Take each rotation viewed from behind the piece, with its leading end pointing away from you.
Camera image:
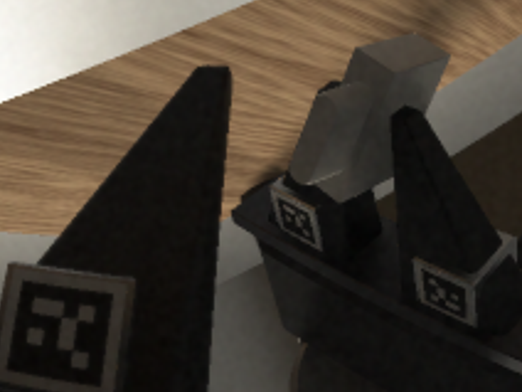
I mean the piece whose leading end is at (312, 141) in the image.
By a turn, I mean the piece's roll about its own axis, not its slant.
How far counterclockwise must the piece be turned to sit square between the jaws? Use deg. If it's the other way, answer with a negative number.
-16.1
